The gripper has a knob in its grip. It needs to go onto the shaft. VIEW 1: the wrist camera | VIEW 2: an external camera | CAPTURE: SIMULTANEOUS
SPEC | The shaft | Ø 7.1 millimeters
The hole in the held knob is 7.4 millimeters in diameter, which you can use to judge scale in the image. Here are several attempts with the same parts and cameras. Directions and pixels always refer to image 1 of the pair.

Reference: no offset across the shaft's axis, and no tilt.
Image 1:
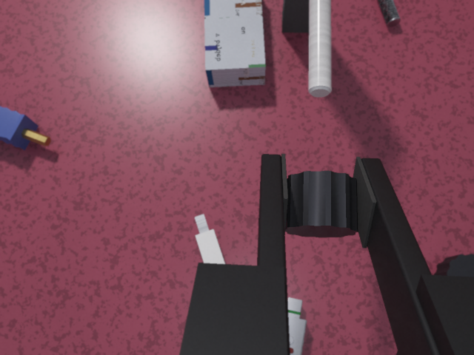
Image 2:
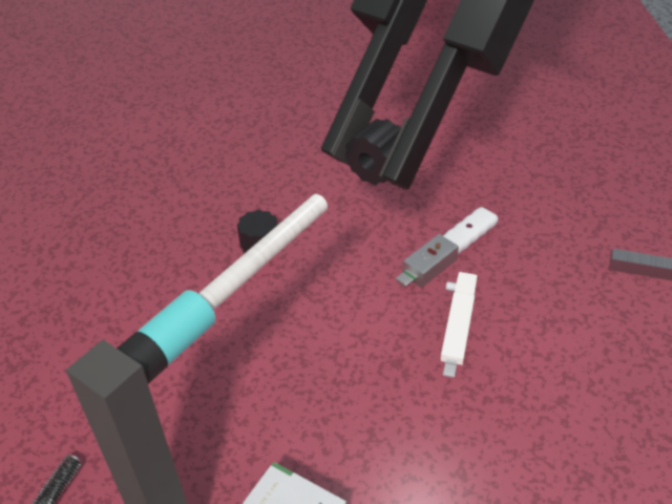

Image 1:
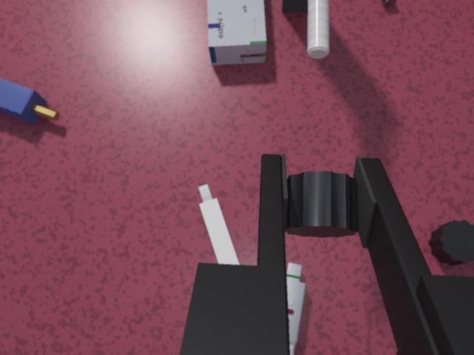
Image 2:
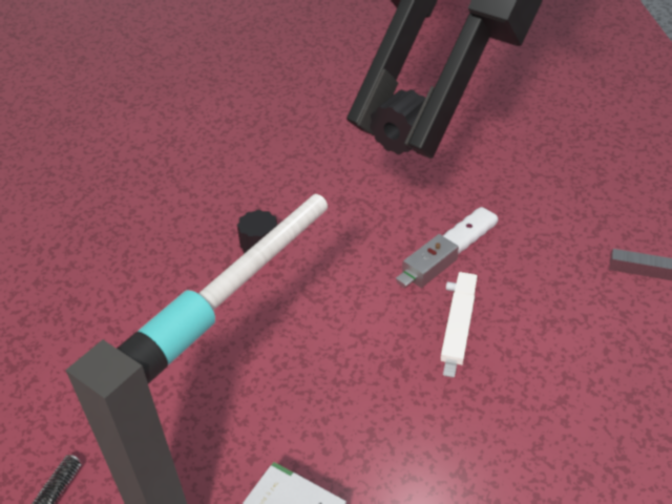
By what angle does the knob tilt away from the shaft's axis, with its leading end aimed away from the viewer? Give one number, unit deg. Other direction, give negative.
-0.3
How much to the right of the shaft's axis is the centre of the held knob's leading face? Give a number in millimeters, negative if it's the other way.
1
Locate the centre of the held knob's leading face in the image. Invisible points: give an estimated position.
(319, 181)
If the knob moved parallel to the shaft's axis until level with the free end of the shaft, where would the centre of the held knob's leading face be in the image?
(319, 46)

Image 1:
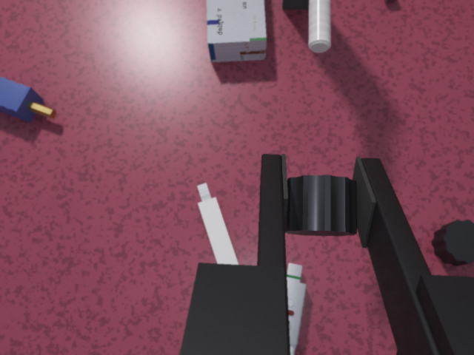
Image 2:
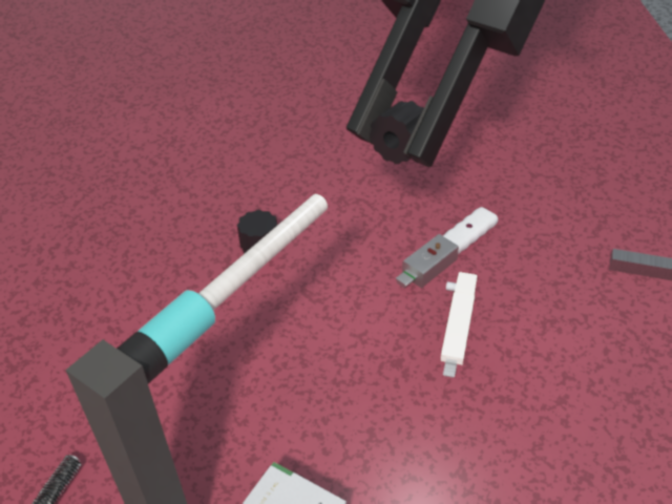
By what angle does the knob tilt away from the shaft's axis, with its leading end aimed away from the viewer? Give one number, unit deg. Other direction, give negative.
-5.1
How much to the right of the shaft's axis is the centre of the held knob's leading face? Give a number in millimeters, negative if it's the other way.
0
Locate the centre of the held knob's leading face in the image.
(319, 182)
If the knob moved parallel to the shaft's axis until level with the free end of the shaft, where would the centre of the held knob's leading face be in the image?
(319, 47)

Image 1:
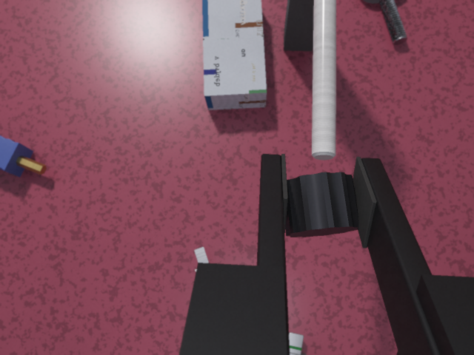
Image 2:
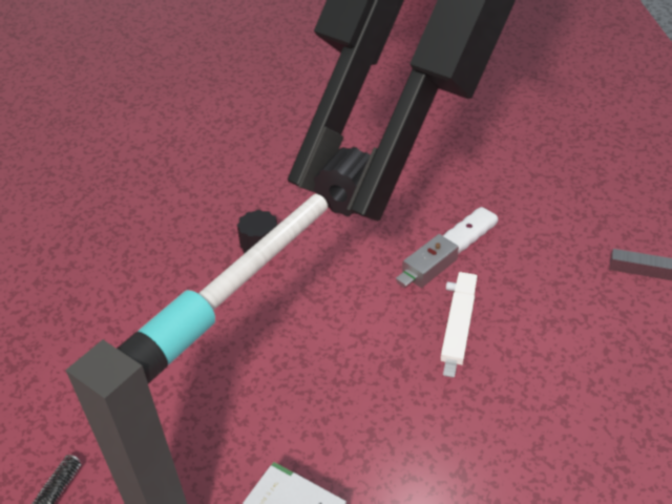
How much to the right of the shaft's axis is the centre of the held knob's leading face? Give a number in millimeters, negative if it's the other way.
-2
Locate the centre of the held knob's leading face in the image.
(315, 181)
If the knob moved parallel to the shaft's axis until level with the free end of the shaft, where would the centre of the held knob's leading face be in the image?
(316, 157)
